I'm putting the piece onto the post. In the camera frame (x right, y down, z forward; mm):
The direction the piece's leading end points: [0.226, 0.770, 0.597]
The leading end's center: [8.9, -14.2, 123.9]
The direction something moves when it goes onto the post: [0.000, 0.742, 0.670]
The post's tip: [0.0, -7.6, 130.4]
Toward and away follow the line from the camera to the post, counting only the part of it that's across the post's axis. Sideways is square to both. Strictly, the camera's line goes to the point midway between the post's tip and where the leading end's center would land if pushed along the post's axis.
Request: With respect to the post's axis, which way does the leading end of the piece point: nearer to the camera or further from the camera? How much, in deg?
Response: 4 degrees nearer
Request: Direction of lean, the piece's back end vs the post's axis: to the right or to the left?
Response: left
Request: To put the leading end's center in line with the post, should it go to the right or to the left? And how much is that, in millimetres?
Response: 8.9 mm left
